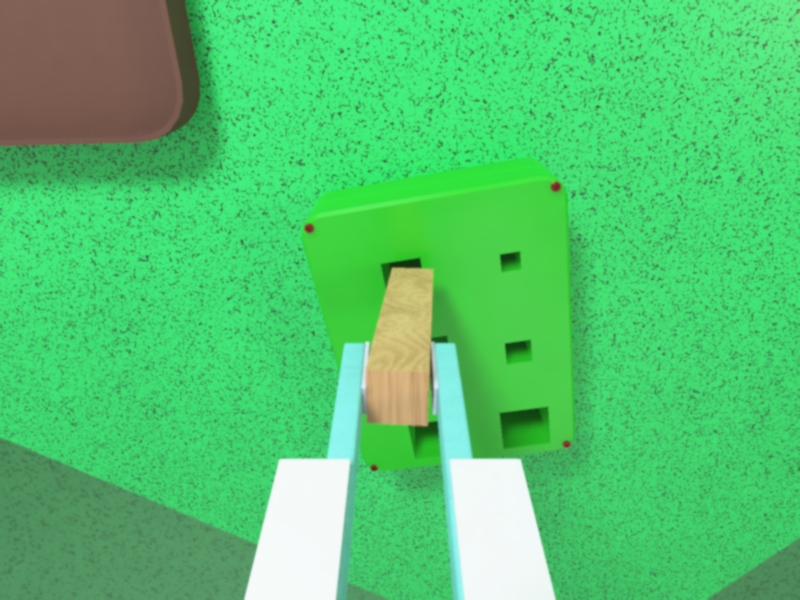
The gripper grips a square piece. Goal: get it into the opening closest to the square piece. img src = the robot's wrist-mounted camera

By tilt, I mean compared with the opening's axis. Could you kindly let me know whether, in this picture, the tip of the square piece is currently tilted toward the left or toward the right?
The tip is tilted toward the right.

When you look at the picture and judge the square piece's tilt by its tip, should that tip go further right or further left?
The tip should go further left.

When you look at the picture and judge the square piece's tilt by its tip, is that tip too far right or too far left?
The tip is too far right.

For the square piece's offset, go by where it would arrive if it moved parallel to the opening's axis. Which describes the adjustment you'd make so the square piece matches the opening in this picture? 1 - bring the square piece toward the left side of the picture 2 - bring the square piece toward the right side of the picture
1

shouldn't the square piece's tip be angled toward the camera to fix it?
yes

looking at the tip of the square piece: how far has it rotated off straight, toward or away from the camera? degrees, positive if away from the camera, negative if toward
+4.9°

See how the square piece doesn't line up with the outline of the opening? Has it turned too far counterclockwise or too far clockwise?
clockwise
